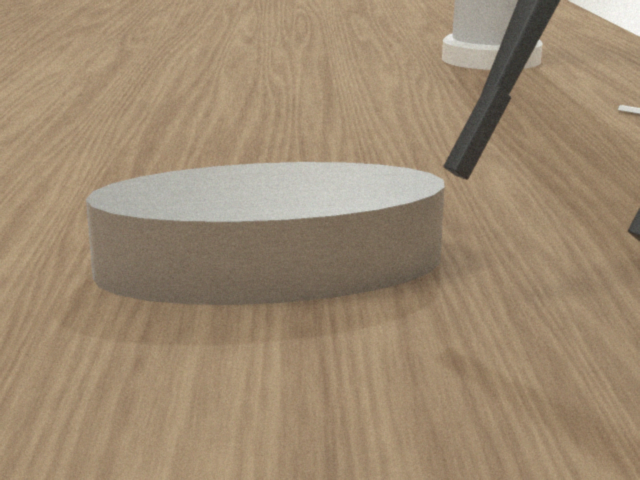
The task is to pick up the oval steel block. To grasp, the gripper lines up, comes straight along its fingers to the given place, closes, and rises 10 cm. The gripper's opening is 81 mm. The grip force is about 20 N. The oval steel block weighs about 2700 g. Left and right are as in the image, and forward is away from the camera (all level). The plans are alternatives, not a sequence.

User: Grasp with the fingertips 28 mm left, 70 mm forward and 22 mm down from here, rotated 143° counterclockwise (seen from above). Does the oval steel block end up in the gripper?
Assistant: No.

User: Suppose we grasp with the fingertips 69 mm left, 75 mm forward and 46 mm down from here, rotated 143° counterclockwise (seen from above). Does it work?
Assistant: No.

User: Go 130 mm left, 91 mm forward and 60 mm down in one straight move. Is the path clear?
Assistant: No.

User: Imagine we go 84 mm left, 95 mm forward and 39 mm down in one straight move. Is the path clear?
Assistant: No

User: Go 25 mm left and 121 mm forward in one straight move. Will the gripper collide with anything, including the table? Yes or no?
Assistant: No

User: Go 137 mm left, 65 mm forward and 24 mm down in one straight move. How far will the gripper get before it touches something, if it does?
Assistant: About 94 mm
